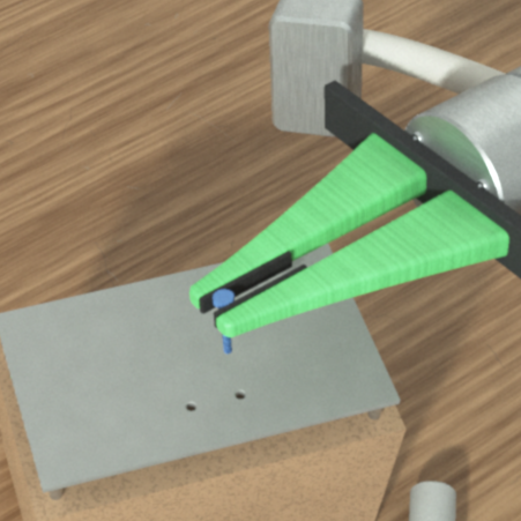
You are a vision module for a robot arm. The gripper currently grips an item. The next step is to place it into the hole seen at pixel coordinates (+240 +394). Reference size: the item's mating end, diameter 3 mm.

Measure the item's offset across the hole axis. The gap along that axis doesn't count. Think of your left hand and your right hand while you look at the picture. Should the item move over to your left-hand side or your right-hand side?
It should move over to the right-hand side.
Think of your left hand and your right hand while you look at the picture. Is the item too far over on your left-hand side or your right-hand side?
It's too far over on the left-hand side.
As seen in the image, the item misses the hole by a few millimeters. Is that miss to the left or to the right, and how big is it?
To the left, 6.3 mm
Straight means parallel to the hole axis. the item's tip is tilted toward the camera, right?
yes
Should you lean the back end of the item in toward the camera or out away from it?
toward
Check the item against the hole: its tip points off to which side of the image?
Right
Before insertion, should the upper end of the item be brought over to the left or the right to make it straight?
right
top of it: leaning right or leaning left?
left
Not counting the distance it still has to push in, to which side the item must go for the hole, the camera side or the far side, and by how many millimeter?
To the far side, 5.9 mm.
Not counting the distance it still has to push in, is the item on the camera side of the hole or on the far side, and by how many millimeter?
On the camera side, 5.9 mm.
